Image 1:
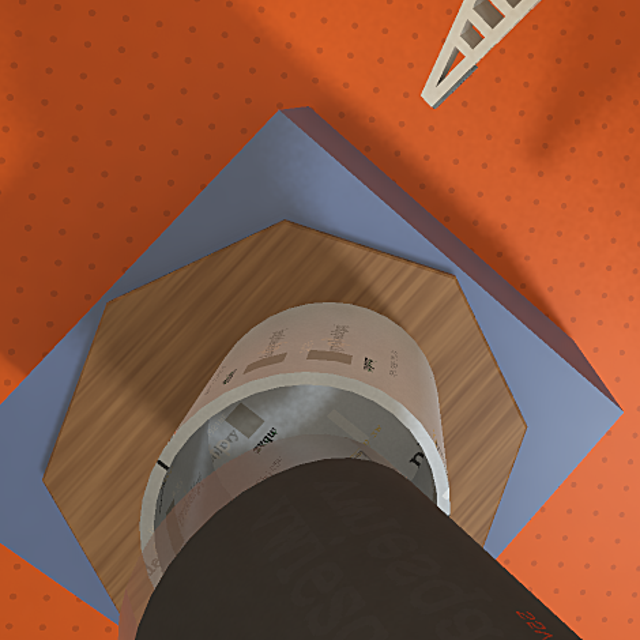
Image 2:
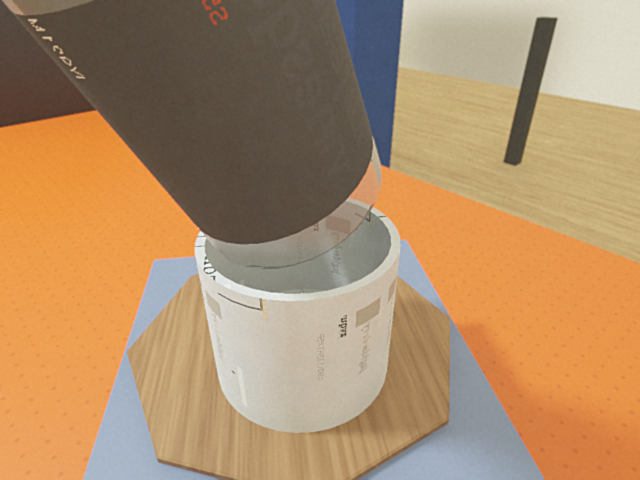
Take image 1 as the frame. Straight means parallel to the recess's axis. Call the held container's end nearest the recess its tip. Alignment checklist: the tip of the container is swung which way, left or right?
left

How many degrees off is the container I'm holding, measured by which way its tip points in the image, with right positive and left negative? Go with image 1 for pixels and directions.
-26°

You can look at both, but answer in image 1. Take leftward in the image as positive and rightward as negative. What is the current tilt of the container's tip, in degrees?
26°

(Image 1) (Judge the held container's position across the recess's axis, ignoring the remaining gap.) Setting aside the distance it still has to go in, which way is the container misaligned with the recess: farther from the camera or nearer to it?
Farther

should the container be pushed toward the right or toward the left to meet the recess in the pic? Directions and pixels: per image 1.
toward the right
